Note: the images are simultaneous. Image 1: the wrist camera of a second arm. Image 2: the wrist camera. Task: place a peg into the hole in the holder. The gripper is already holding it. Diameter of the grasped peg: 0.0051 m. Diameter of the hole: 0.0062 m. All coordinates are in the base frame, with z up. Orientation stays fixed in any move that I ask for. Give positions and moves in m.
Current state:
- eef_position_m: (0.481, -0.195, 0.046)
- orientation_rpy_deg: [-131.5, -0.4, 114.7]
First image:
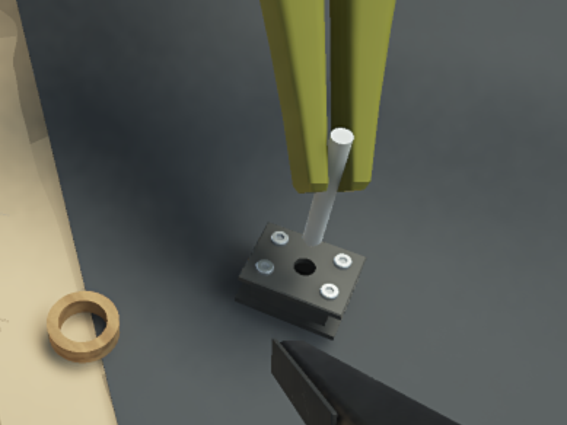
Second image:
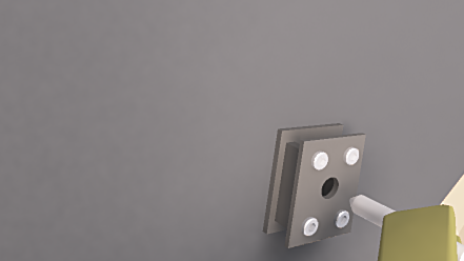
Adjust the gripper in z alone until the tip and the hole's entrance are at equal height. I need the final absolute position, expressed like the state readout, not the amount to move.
(0.481, -0.195, 0.037)
